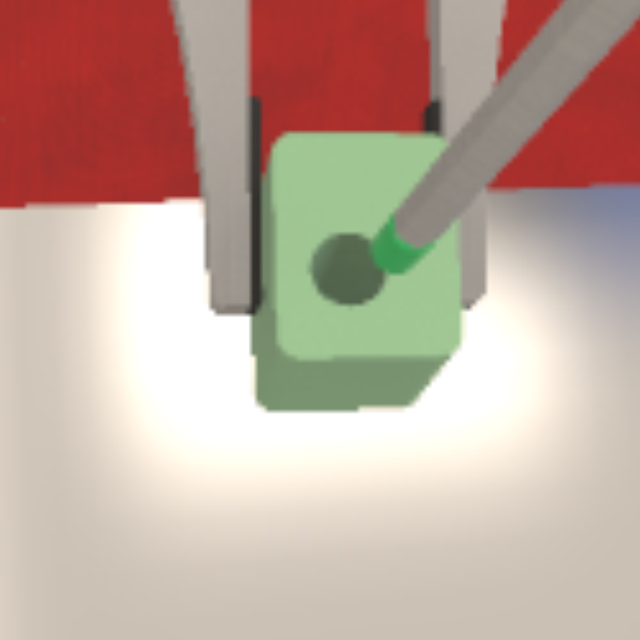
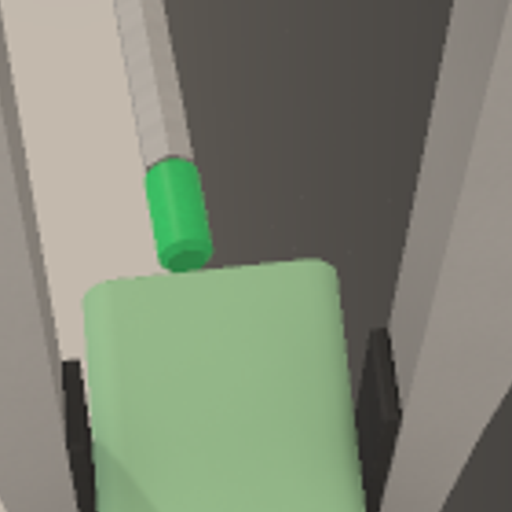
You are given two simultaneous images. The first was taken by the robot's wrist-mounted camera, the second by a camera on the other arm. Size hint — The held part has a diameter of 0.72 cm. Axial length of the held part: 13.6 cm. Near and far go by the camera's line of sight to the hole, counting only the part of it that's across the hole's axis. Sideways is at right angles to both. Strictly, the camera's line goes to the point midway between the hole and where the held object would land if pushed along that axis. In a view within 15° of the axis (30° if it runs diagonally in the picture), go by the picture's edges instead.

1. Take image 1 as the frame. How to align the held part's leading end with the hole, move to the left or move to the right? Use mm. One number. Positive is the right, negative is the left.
-4.8
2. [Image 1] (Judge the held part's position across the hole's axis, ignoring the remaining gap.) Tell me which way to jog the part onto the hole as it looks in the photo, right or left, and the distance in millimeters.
Left, 4.8 millimeters
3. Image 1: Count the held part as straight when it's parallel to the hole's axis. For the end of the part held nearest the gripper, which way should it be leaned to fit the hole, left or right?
left
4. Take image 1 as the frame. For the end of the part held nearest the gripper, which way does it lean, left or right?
right
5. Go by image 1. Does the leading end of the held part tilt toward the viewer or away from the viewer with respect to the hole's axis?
Toward
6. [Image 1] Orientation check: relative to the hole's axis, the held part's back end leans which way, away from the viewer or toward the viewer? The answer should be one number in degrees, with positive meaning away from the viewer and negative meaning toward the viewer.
+3
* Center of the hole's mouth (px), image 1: [348, 269]
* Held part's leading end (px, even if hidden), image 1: [393, 252]
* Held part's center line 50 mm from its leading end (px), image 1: [491, 137]
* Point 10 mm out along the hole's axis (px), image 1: [357, 250]
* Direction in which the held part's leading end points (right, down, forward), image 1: [-0.32, 0.34, 0.88]
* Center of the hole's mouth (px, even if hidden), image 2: [231, 366]
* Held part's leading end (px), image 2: [187, 262]
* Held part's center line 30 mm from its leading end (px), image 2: [149, 65]
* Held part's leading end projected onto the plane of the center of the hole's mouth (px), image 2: [197, 377]
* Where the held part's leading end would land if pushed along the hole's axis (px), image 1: [377, 282]
